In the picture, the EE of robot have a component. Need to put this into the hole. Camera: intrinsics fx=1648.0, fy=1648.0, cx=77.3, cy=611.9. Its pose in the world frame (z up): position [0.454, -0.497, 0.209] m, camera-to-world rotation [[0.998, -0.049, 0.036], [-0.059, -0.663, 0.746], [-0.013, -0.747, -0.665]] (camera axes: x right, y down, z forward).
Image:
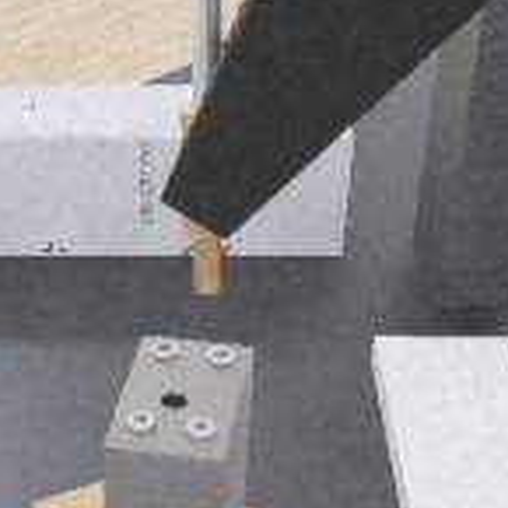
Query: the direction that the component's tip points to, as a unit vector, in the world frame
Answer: [0.01, -0.22, -0.97]
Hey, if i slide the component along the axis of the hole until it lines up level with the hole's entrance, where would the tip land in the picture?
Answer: (202, 402)
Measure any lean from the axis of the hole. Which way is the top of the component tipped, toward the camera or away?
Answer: away
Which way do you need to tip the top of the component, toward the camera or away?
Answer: toward
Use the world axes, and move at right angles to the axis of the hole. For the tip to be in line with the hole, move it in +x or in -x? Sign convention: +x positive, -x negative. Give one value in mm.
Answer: -4
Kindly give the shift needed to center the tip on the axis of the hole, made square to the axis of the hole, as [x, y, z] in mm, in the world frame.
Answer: [-4.2, 0.6, 0.0]
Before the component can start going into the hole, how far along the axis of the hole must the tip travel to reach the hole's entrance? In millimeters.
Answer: 19 mm
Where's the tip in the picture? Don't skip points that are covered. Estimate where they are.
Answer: (207, 290)
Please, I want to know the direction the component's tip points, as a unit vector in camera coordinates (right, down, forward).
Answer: [0.04, 0.88, 0.48]
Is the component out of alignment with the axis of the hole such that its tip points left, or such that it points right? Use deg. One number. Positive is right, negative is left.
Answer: +2
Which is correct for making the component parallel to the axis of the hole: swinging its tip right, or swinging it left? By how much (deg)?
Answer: 2° left
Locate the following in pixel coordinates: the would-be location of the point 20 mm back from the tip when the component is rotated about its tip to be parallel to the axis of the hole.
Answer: (213, 161)
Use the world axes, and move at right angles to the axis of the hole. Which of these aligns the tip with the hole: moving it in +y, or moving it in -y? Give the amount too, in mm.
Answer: 1 mm +y
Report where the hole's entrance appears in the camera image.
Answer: (174, 401)
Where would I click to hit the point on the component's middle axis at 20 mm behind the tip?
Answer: (207, 149)
